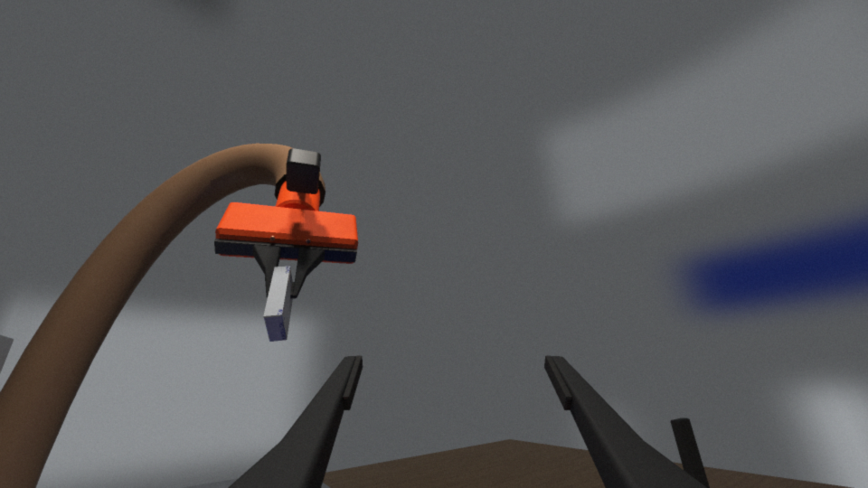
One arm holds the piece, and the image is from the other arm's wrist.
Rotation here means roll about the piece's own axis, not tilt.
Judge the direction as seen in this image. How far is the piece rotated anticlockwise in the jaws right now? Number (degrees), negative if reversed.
9
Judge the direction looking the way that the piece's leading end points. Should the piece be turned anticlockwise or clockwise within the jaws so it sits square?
Anticlockwise
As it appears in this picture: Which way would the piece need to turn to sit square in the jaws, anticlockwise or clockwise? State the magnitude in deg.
Clockwise, 9 degrees
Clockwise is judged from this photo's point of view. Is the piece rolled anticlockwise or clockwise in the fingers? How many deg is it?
Anticlockwise, 9 degrees
